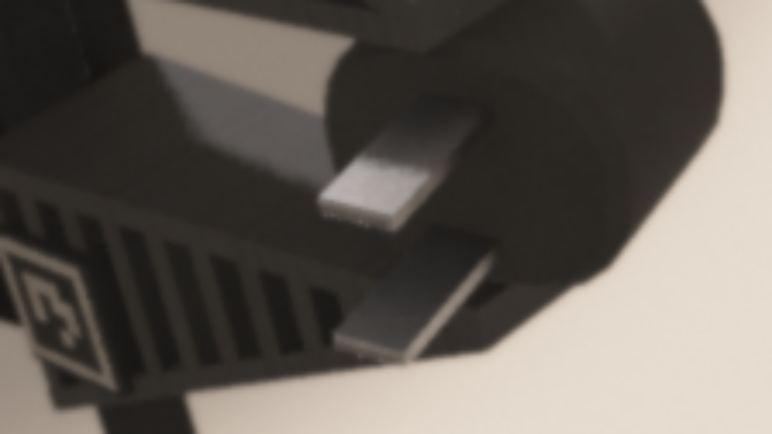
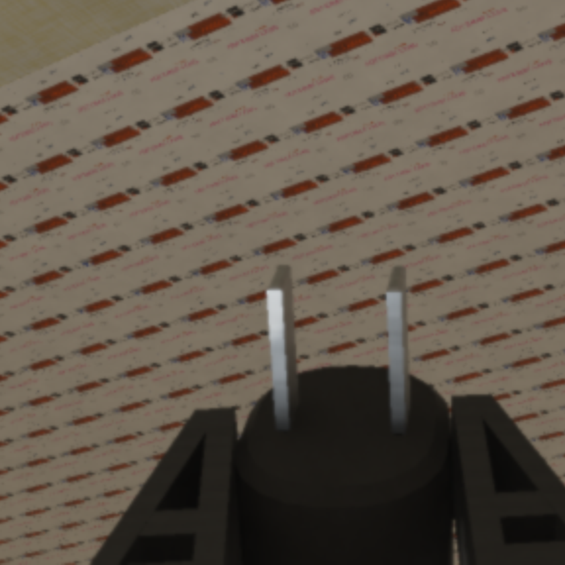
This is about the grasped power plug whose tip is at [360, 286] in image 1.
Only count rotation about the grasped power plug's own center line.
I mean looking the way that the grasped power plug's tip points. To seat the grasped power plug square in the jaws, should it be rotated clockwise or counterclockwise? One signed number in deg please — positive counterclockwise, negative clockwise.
-8

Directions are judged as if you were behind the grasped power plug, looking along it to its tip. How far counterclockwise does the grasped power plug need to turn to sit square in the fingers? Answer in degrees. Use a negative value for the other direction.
-8

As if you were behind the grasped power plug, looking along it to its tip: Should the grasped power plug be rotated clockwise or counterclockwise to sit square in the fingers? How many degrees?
8 deg clockwise

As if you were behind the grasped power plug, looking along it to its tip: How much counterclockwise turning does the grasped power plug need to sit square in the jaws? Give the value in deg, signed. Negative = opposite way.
-8
